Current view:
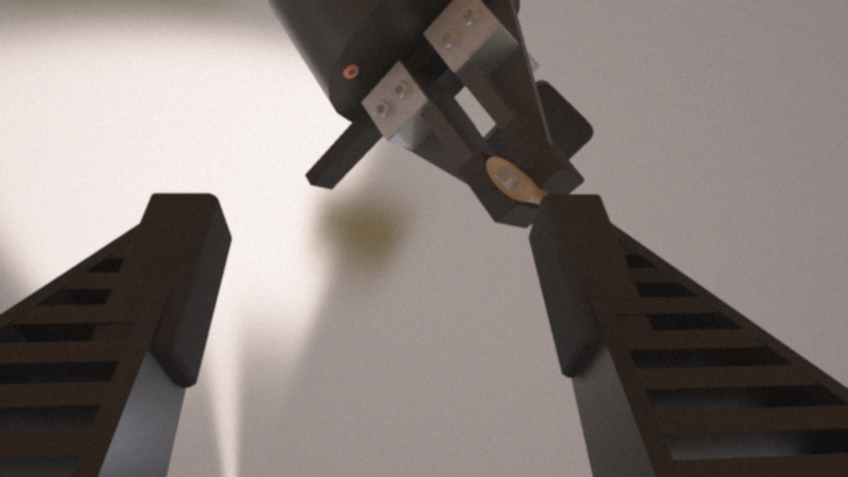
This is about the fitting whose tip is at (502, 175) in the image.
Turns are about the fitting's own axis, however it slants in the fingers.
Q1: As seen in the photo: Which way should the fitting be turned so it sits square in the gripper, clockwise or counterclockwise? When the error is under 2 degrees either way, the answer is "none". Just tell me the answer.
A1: Clockwise

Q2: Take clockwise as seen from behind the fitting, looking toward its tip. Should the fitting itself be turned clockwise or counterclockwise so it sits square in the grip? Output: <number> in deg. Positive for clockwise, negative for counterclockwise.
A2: -8

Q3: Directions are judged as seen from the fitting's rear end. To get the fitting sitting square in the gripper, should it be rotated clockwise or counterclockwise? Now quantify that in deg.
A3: Counterclockwise, 8 degrees

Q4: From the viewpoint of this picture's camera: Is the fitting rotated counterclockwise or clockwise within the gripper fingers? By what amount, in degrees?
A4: Counterclockwise, 8 degrees
